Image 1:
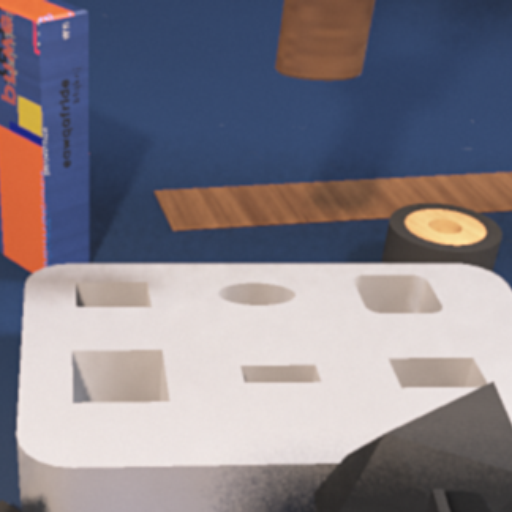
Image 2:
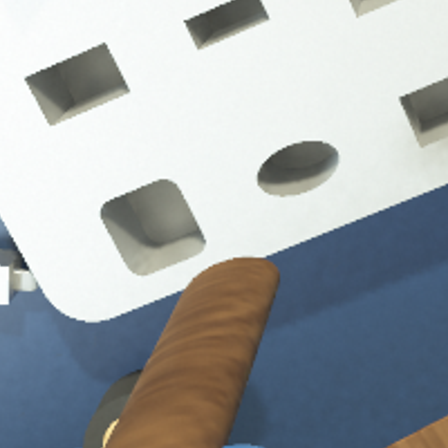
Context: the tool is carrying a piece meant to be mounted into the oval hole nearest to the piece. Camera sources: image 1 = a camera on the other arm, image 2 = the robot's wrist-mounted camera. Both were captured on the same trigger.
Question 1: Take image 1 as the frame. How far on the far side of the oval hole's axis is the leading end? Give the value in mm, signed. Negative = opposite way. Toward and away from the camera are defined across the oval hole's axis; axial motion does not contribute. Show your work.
Image 1: leading end at [317, 73], oval hole at [256, 294]
Image 2: leading end at [231, 288], oval hole at [297, 168]
Let g be the gap along the axis, d the offset away from image 1's camera, and s the offset to the right in image 1
s ≈ 7.5 mm
In image 1 it looks 46.6 mm out along the axis: 0.88 g + 0.48 d - 0.01 s = 46.6
In image 2 it looks 22.9 mm out along the axis: 0.32 g + 0.83 d + 0.45 s = 22.9
Solving: g = 50.9 mm, d = 3.9 mm
Answer: +3.9
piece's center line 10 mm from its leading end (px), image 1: [325, 23]
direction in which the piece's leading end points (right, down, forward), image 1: [-0.06, 0.78, 0.63]
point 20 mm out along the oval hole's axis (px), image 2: [288, 200]
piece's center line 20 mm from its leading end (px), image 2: [208, 341]
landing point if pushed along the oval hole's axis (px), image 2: [267, 191]
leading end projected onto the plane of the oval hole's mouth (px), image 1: [288, 289]

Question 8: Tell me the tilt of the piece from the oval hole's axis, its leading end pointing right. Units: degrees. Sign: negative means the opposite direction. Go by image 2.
+1

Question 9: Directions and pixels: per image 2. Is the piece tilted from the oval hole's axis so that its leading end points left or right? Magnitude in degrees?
1° right

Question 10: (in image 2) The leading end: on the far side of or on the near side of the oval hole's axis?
far side

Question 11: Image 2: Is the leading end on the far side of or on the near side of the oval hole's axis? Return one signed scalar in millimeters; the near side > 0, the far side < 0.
-7.0
